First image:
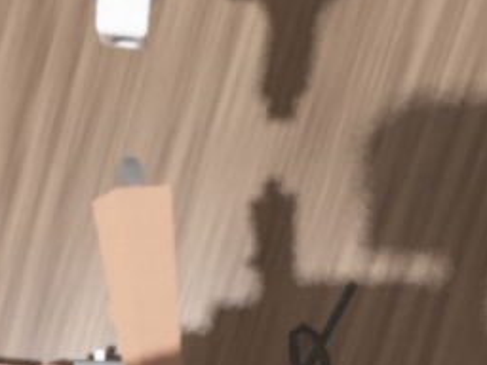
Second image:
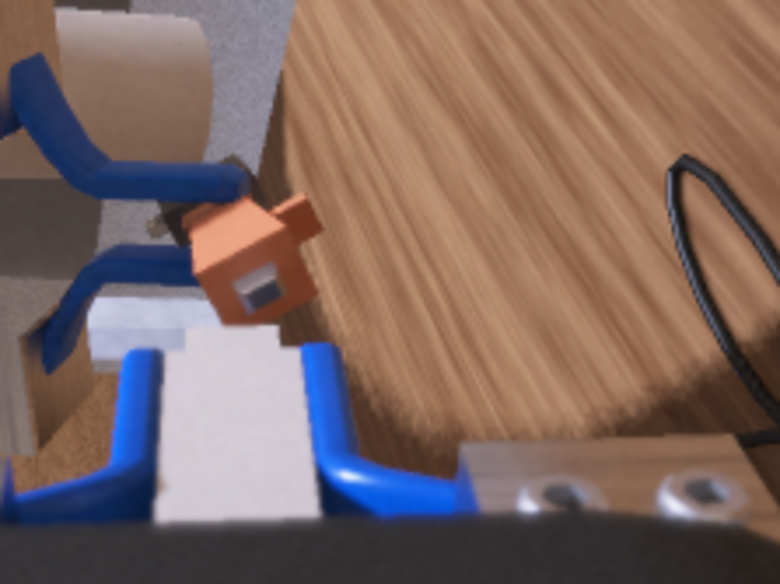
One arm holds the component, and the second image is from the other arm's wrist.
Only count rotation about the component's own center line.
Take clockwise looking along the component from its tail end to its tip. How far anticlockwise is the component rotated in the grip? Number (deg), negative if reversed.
-24
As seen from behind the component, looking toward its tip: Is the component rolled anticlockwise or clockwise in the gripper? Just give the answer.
Clockwise
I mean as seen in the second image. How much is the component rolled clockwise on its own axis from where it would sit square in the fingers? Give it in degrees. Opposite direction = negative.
-24
